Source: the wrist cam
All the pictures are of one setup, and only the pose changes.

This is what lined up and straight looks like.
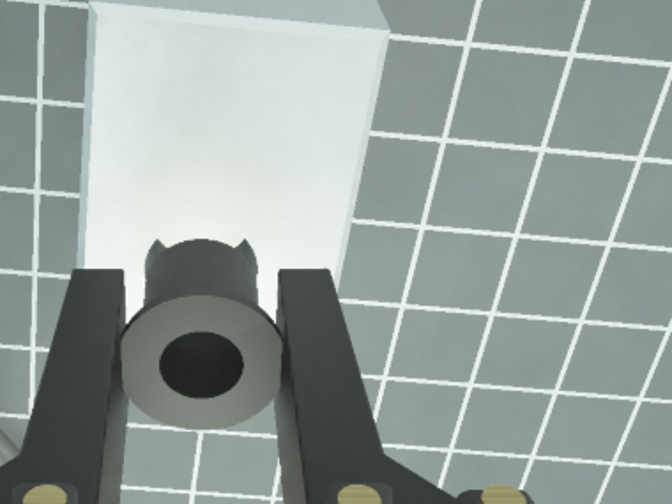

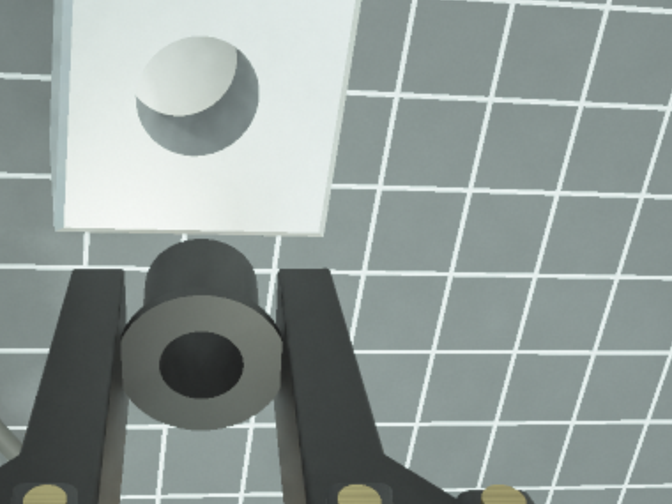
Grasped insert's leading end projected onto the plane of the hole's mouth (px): [198, 278]
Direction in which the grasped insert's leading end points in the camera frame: [0.00, -0.52, 0.86]

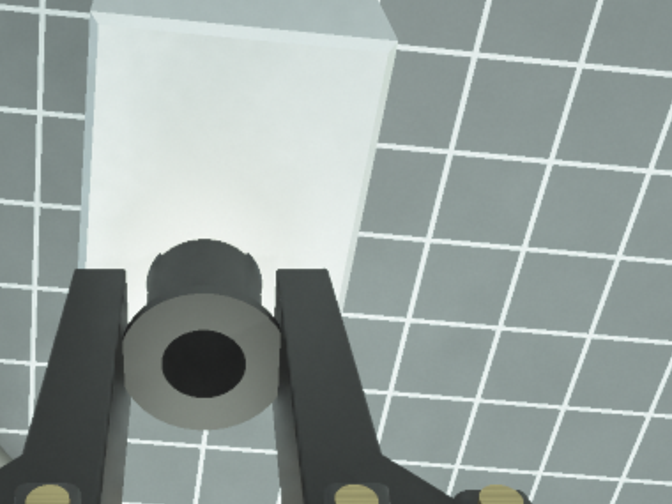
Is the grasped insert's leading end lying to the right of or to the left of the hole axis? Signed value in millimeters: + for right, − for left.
0.0
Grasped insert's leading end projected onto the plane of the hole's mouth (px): [204, 285]
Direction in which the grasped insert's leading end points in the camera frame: [0.01, -0.51, 0.86]

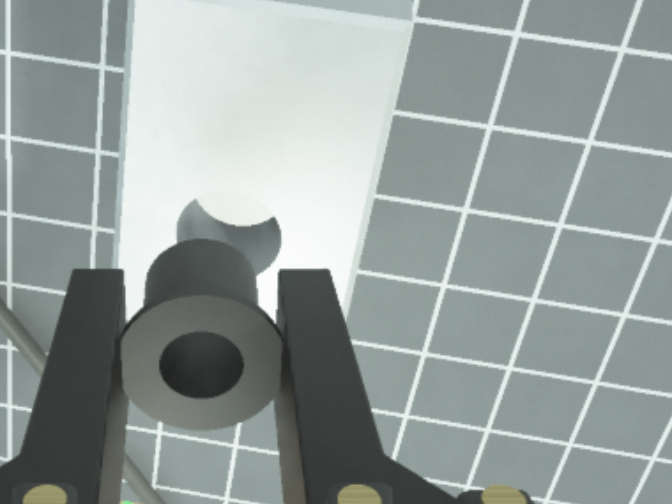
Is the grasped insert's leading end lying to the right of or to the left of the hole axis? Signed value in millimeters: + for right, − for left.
-2.5
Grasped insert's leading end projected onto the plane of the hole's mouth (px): [215, 228]
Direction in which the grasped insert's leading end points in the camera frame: [0.00, -0.52, 0.86]
